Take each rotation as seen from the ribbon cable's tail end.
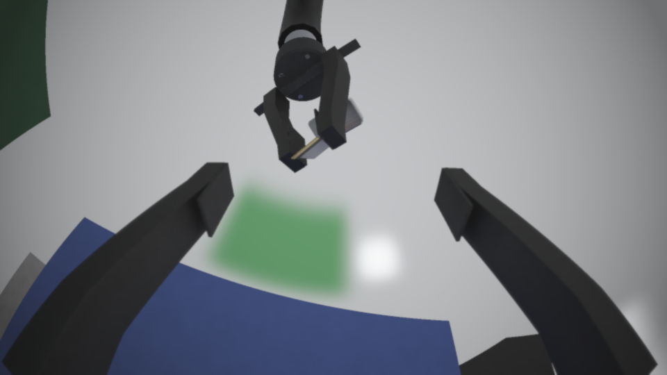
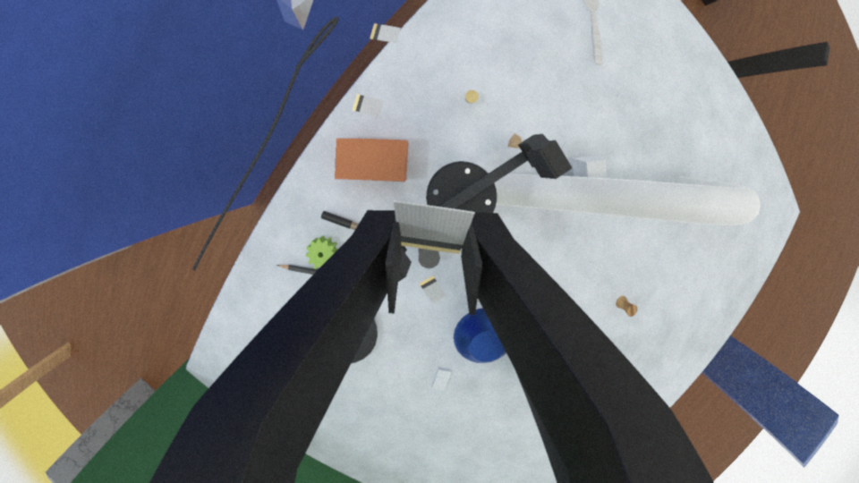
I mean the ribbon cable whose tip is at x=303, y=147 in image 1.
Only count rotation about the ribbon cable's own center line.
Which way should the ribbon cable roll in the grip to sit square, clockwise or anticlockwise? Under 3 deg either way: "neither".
anticlockwise
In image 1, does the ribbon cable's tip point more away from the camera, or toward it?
toward
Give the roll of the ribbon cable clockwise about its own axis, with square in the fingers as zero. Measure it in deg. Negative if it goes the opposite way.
7
